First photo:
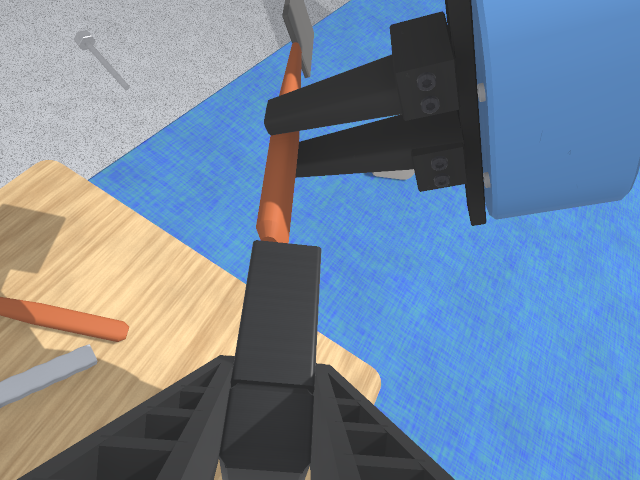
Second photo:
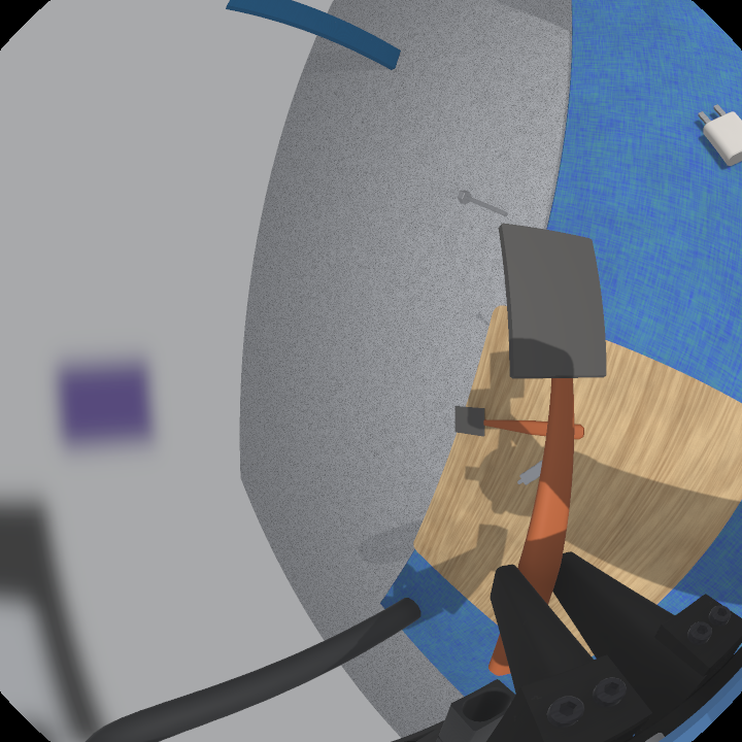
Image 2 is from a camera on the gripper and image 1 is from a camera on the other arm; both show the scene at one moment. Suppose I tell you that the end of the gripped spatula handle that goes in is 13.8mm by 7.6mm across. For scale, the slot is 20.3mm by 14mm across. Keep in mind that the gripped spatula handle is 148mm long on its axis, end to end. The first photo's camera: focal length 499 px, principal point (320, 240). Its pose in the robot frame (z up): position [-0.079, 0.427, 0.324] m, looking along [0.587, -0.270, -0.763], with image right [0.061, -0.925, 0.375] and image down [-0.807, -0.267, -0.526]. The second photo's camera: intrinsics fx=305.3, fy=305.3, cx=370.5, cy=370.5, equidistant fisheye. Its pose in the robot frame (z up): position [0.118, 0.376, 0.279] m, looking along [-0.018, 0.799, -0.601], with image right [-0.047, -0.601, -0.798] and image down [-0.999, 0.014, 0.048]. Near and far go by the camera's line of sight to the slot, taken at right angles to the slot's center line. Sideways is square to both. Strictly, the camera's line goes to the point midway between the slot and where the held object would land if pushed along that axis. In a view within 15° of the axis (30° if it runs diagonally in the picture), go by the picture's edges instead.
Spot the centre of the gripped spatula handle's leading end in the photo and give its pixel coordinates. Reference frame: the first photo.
(271, 245)
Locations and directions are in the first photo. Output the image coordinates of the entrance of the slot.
(284, 270)
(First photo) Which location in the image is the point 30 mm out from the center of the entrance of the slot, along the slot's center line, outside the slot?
(293, 189)
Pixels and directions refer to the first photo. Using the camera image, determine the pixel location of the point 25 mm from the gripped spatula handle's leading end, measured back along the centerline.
(278, 185)
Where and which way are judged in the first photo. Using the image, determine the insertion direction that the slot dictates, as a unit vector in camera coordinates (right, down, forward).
[-0.04, 0.78, -0.63]
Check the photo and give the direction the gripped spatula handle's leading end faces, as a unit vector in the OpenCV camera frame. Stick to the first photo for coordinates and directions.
[-0.04, 0.78, -0.63]
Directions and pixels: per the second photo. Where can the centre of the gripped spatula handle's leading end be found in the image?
(503, 670)
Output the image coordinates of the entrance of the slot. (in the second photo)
(487, 704)
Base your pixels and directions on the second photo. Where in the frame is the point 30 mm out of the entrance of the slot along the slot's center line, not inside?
(505, 664)
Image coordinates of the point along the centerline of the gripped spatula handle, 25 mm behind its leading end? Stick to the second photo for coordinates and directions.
(519, 630)
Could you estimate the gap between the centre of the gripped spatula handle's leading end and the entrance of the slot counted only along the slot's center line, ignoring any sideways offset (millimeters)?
13.9
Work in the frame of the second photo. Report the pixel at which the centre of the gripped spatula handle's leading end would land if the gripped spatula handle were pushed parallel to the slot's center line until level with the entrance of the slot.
(495, 687)
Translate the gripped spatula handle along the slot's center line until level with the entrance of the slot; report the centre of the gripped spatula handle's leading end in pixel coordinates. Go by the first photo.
(266, 284)
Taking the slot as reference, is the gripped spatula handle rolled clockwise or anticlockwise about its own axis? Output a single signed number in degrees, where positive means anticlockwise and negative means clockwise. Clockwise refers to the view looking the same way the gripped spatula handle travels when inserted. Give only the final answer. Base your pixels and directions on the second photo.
-23.4
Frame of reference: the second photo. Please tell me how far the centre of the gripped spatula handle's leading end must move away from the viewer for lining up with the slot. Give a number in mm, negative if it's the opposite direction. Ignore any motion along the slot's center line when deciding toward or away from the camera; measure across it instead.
-9.2
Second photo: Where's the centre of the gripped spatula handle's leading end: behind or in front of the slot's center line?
Behind
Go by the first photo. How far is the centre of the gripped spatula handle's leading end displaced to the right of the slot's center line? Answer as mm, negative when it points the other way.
-4.6
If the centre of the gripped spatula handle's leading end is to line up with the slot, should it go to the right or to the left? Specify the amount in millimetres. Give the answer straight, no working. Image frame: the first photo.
4.6 mm right
